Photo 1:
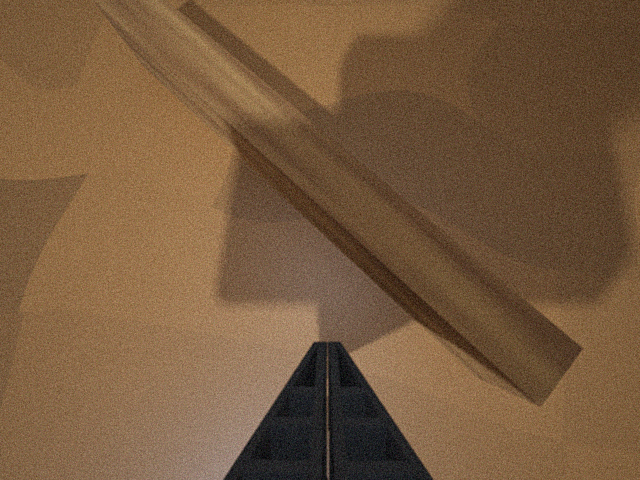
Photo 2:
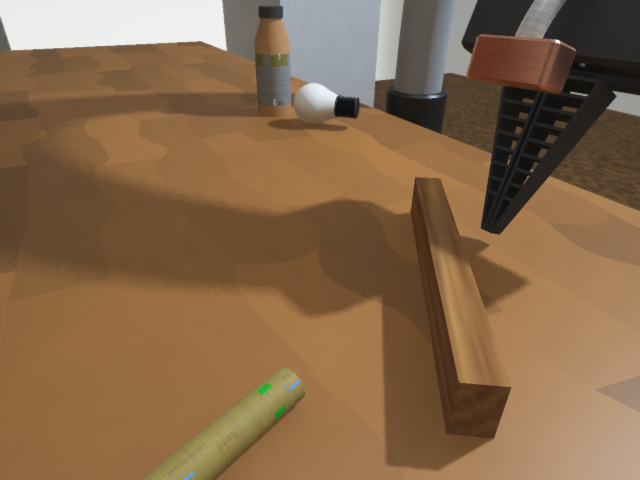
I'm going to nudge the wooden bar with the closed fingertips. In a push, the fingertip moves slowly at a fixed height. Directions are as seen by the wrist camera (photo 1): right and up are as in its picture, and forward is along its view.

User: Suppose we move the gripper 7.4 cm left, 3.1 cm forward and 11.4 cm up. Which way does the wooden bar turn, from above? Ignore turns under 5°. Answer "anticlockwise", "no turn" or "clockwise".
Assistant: no turn
